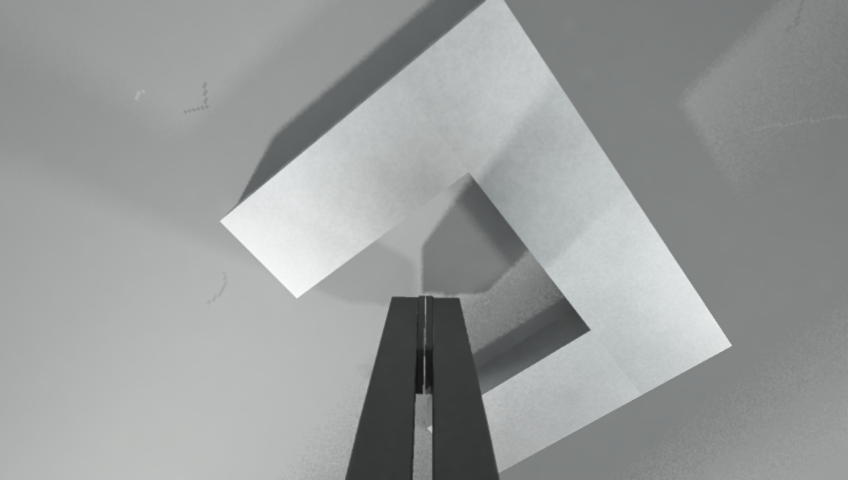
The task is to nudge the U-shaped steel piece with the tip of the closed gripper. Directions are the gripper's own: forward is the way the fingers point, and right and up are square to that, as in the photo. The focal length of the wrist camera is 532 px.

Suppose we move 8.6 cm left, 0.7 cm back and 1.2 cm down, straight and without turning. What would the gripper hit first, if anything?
Nothing

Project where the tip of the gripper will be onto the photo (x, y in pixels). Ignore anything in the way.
[92, 363]

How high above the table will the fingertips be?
1.3 cm

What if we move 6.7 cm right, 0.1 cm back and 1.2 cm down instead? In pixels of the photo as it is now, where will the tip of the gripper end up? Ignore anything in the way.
[675, 361]
